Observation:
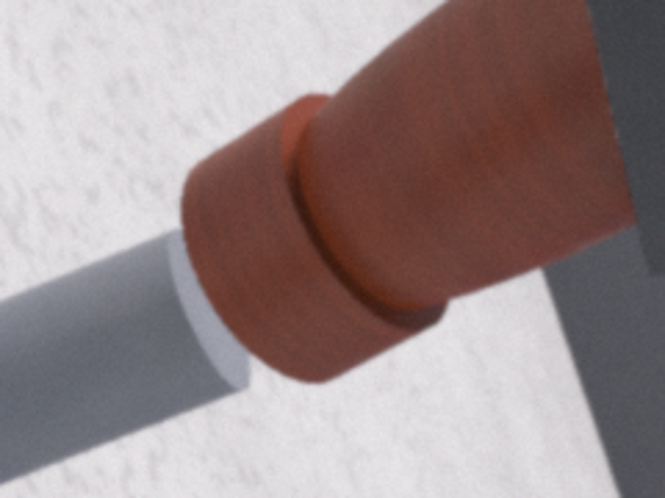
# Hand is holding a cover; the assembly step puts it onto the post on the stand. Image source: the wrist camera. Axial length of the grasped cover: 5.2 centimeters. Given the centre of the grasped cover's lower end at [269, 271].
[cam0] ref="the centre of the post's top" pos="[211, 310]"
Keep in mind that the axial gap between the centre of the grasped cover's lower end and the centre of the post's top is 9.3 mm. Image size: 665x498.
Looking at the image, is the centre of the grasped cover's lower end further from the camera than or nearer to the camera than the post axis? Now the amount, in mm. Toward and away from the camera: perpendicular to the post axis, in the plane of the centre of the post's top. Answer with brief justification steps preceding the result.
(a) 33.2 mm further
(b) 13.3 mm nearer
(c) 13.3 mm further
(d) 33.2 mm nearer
Leading end at [269, 271], post at [211, 310]
Gap along the axis ≈ 9.3 mm
Pushed straight on, it lands at [161, 314]
Its miss has a component of 47.1 px nearer to the camera
Scale that way ≈ 3.53 px/mm
Offset = 47.1 / 3.53 = 13.3 mm
Answer: b

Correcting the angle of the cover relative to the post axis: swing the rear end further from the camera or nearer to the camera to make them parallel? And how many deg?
Further, 19 degrees

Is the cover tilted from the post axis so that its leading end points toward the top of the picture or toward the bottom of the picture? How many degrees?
Down, 7 degrees
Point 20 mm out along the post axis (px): [426, 224]
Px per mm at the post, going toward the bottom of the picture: 12.3
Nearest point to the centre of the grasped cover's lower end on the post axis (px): [310, 270]
